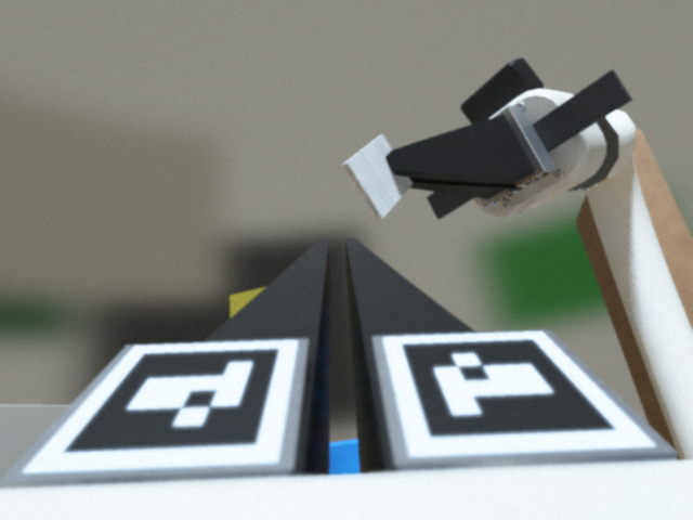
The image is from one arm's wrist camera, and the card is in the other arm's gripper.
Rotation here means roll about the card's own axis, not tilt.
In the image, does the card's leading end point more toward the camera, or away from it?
Toward

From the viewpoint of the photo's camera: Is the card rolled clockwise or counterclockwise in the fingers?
Clockwise
